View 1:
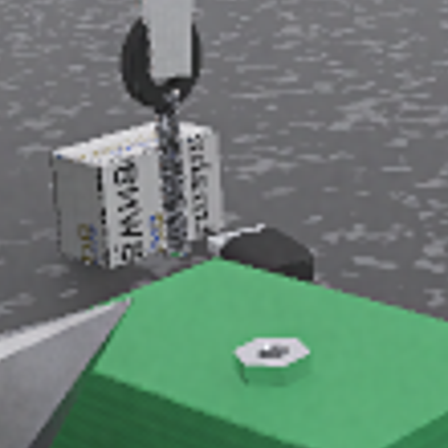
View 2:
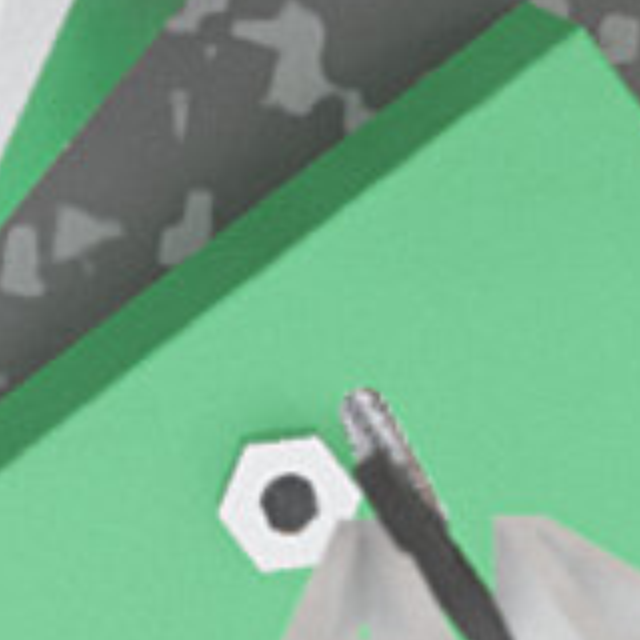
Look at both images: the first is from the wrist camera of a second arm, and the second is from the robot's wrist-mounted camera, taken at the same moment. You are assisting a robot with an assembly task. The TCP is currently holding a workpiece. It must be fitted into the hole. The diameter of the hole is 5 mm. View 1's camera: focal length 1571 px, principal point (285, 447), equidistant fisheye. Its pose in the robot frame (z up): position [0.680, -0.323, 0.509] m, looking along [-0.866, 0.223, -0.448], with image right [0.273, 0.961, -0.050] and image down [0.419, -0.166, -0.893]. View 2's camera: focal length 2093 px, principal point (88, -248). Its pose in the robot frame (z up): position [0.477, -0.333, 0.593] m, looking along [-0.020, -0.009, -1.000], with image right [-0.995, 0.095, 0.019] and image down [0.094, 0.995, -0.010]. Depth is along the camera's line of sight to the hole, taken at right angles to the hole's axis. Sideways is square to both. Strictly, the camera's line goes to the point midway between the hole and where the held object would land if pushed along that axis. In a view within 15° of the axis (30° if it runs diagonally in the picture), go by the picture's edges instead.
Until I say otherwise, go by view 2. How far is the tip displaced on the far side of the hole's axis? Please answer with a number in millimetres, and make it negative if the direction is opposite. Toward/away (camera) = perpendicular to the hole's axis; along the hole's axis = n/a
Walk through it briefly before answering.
View 2: tip at (363, 411), hole at (289, 504)
View 1: tip at (177, 252), hole at (271, 351)
Let g be the gap along the axis, d the offset away from view 2's camera, and s the offset to the right in view 2
s ≈ 8.4 mm
In view 2 it looks -4.7 mm out along the axis: 0.34 g + 0.94 d - 0.06 s = -4.7
In view 1 it looks 16.0 mm out along the axis: 0.92 g + 0.2 d + 0.34 s = 16.0
Solving: g = 16.6 mm, d = -10.5 mm
=> -10.5
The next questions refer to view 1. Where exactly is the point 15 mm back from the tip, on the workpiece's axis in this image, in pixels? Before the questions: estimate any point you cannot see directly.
(170, 157)
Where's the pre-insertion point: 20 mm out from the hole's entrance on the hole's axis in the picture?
(264, 229)
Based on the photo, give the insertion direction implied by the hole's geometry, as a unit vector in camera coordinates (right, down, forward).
[0.05, 0.89, 0.45]
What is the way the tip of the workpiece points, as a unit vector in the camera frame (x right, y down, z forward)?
[0.05, 0.89, 0.45]
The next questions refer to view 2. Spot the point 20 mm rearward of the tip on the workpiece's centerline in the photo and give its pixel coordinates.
(407, 500)
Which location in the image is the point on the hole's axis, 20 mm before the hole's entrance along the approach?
(320, 596)
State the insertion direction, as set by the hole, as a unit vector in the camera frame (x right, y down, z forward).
[-0.02, 0.01, 1.00]
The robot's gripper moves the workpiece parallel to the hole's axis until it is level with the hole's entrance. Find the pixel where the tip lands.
(334, 352)
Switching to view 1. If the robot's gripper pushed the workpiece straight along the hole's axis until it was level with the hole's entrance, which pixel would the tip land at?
(185, 352)
